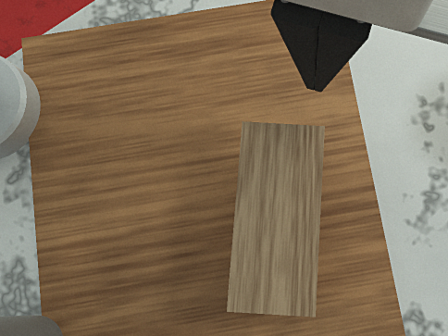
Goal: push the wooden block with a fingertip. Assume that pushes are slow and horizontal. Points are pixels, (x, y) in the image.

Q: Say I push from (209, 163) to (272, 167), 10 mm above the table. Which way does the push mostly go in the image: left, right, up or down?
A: right

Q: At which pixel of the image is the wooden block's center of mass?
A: (279, 221)

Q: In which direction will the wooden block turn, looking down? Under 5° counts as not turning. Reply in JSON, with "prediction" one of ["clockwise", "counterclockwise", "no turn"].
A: {"prediction": "clockwise"}
